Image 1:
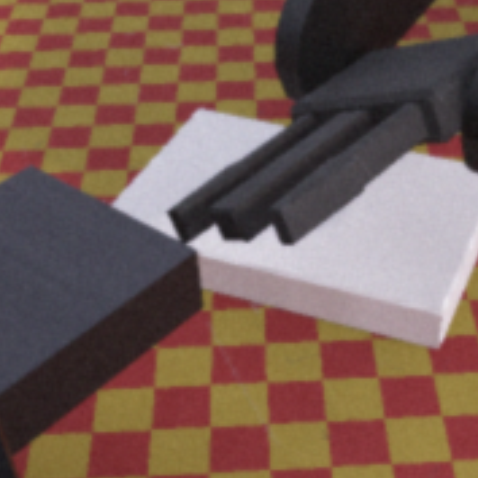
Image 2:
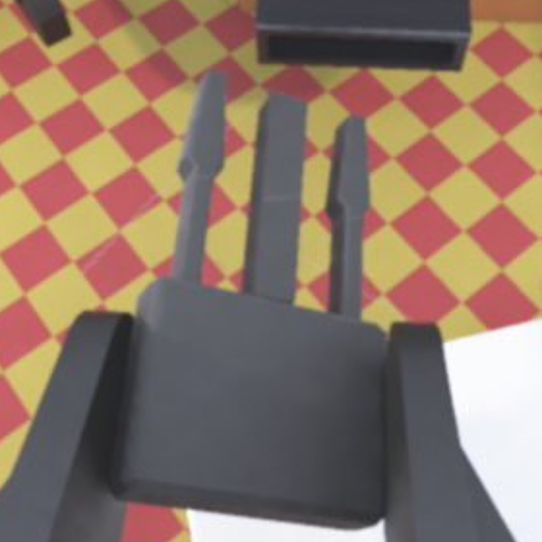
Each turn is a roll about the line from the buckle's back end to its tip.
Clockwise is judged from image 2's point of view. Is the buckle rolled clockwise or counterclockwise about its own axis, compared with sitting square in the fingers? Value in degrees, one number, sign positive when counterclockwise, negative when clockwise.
-25
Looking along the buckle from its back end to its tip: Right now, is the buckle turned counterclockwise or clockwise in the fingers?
Clockwise
